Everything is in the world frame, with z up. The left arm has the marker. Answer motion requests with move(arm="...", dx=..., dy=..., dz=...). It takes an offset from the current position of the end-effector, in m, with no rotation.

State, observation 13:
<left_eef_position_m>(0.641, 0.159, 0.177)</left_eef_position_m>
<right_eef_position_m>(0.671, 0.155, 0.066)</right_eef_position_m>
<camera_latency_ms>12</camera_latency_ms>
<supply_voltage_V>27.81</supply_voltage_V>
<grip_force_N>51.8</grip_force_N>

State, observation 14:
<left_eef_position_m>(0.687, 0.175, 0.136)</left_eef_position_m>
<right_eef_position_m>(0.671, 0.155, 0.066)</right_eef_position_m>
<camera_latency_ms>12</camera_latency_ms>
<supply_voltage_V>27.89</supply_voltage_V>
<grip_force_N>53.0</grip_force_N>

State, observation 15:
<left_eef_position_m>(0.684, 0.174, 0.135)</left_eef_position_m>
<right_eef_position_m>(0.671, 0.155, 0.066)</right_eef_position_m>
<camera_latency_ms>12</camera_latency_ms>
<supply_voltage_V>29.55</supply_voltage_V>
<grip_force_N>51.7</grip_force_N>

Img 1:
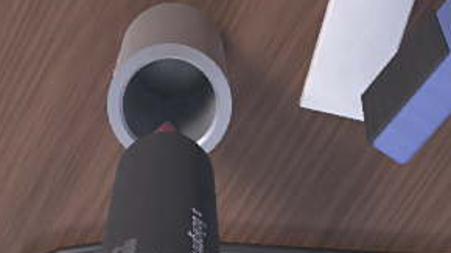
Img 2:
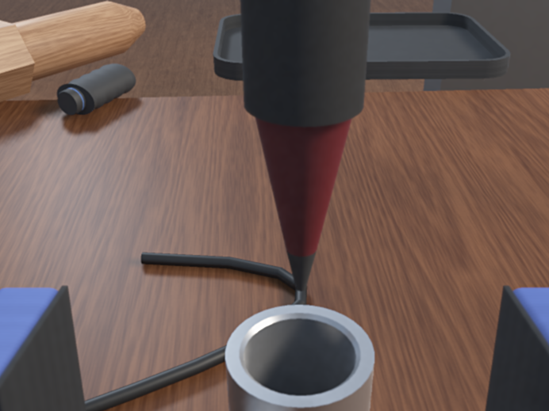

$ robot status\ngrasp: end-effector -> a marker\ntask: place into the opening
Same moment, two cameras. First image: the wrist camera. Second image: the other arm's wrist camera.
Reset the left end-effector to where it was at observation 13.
move(arm="left", dx=-0.043, dy=-0.015, dz=0.042)
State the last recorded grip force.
51.7 N
